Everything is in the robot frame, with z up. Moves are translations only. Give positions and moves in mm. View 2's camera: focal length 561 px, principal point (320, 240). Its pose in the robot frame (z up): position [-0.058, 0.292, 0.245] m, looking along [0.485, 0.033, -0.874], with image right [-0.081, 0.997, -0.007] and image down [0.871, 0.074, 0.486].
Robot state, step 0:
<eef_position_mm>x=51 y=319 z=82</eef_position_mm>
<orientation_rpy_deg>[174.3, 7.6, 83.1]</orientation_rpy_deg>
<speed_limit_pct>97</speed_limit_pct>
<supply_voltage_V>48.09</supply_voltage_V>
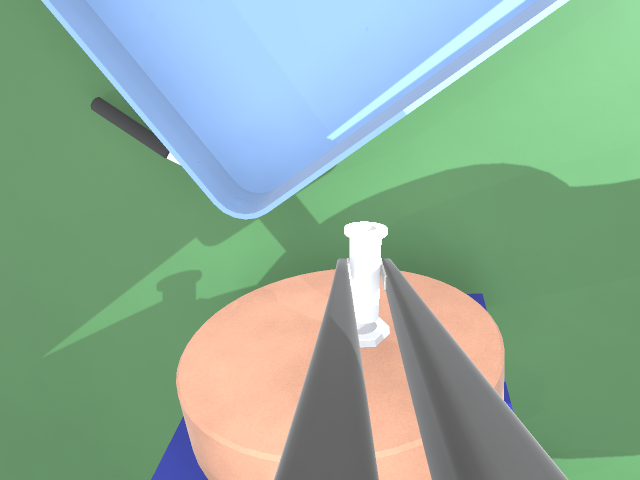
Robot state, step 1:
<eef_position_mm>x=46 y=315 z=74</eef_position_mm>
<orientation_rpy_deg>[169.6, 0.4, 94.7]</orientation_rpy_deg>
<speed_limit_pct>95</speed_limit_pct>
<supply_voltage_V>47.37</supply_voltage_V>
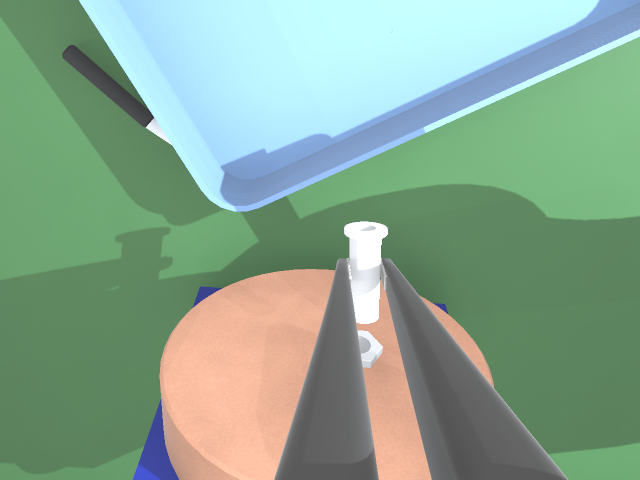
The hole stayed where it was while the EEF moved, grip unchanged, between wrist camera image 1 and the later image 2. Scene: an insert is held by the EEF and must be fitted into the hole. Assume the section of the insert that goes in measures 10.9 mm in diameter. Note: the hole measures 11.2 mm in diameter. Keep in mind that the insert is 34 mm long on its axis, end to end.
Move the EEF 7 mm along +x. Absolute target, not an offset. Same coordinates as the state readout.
x=53 y=315 z=74
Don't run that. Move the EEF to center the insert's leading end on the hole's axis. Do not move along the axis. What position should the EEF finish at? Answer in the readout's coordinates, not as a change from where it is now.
x=46 y=315 z=68
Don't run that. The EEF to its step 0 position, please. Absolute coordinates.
x=51 y=319 z=82
